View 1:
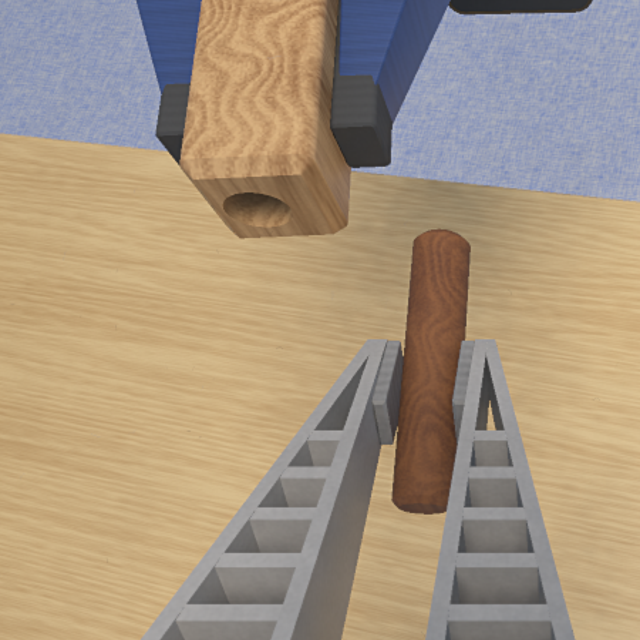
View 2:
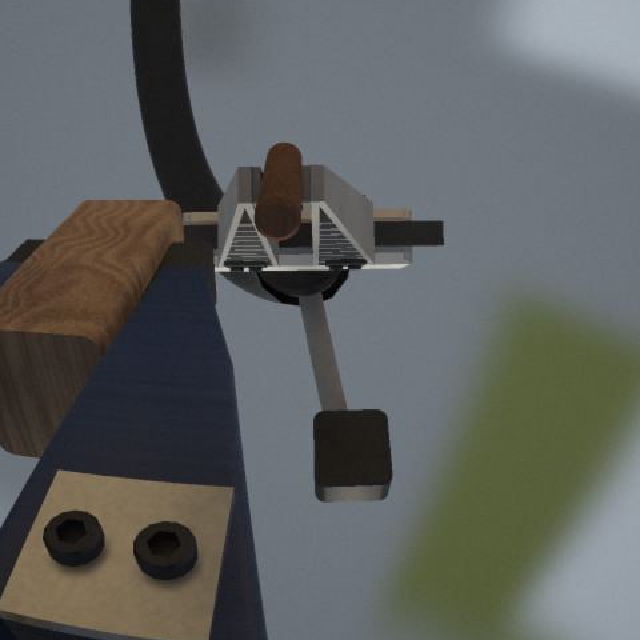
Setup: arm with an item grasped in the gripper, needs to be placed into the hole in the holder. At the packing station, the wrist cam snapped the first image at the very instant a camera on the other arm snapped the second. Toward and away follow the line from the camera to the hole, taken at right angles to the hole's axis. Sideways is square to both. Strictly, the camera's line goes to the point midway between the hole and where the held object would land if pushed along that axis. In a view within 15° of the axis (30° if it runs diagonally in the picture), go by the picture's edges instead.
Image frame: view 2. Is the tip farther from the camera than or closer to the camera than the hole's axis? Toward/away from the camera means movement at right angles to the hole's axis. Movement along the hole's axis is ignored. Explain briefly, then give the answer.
View 2: tip at (277, 220), hole at (128, 247)
View 1: tip at (442, 240), hole at (258, 210)
Let g be the gap along the axis, d the offset away from view 2's camera, and s the offset to the right in view 2
s ≈ 27.4 mm
In view 2 it looks 23.5 mm out along the axis: 0.52 g - 0.84 d + 0.16 s = 23.5
In view 1 it looks 0.4 mm out along the axis: 0.87 g - 0.32 d - 0.38 s = 0.4
Solving: g = 5.3 mm, d = -19.5 mm
Answer: Closer

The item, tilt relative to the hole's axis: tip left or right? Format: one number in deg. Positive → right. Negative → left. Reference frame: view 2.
2

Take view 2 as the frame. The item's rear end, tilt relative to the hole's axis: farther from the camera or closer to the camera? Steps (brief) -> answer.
Tip at (277, 220)
50 mm back along its center line: (284, 159)
If it were straight, that would be at (291, 155)
The difference has a component of 6.3 px farther from the camera
At about 3.2 px/mm, that's 6.3 / 3.2 = 2.0 mm
Its rear end leans asin(2.0 / 50) = 2° that way, so its tip points closer to the camera
Answer: Farther

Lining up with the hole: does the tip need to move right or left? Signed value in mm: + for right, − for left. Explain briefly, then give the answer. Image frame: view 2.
Tip at (277, 220), hole at (128, 247)
Gap along the axis ≈ 5.2 mm
Pushed straight in, it lands at (275, 230)
Its miss has a component of 125.3 px right
Scale that way ≈ 4.57 px/mm
Offset = 125.3 / 4.57 = 27.4 mm
Answer: -27.4
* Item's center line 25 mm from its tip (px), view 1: (433, 365)
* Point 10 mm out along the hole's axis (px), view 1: (253, 259)
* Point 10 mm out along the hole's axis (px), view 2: (141, 229)
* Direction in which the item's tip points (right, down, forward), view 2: [0.02, 0.42, -0.91]
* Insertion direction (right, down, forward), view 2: [-0.02, 0.44, -0.90]
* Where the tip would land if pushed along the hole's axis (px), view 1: (442, 216)
